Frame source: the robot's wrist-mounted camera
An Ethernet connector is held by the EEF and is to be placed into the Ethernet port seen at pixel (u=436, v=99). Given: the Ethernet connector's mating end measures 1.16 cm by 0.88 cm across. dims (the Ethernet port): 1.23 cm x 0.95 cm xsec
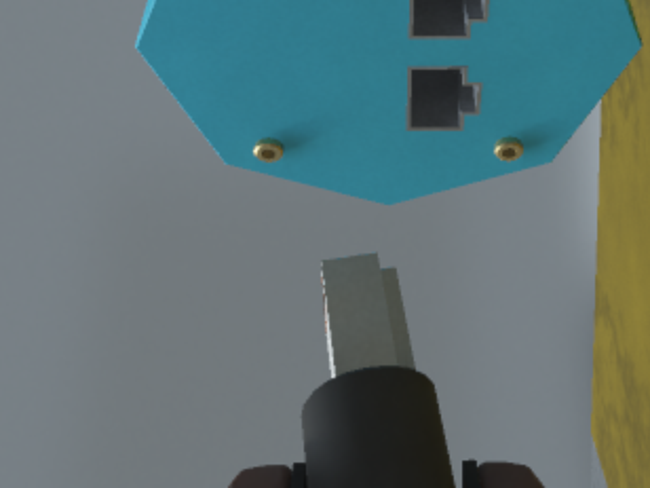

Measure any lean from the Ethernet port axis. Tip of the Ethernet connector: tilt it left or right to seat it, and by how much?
Right by 9°

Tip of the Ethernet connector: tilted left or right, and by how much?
Left by 9°

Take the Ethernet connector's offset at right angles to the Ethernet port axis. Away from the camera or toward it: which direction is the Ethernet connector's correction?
Away from the camera.

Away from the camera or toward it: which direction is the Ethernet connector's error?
Toward the camera.

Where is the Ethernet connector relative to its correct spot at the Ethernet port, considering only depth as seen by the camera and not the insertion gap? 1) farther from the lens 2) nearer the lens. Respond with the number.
2

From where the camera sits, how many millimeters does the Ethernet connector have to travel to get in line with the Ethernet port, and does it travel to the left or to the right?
11.7 mm, to the right

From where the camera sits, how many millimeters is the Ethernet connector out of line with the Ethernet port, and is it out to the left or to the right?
11.7 mm, to the left

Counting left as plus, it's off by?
11.7 mm
